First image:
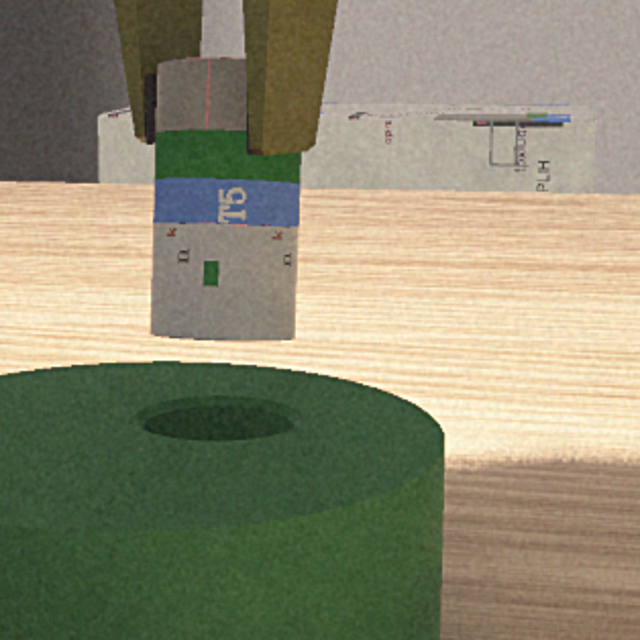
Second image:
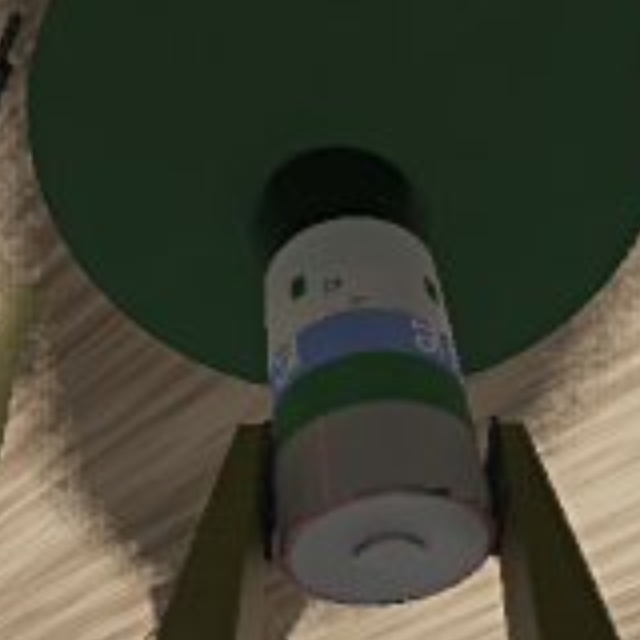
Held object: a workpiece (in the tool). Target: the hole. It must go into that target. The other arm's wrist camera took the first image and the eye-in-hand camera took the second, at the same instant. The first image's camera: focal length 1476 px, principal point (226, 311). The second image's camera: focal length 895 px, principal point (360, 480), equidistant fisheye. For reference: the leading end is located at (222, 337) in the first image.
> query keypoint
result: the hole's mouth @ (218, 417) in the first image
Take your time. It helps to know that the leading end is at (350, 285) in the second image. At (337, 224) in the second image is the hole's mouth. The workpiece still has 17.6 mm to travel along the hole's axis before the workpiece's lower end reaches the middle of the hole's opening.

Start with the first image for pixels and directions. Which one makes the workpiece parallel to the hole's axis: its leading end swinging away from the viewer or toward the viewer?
Away
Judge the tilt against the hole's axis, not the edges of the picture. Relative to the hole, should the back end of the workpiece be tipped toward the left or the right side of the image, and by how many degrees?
Toward the left side, 2 degrees
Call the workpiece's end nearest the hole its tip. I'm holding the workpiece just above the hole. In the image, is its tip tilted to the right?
No
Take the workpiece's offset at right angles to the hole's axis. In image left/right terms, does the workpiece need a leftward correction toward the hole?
Yes
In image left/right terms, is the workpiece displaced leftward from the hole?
No
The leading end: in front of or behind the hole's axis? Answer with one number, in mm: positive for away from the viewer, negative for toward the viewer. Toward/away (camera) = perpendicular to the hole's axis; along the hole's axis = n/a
4.5
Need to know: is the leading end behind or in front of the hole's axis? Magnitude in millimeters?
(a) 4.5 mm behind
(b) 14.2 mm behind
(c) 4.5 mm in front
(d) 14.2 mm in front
a
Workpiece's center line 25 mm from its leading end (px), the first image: (226, 226)
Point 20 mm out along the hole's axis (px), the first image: (217, 330)
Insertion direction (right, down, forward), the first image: [0.00, 0.98, 0.20]
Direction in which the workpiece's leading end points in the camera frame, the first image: [-0.03, 1.00, 0.04]
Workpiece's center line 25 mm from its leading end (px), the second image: (364, 378)
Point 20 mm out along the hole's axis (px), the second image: (336, 276)
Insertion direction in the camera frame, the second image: [0.00, -0.71, 0.70]
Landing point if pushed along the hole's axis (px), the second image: (351, 240)
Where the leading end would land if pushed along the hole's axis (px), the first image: (222, 411)
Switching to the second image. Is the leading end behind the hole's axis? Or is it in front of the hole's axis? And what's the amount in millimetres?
3.6 mm behind
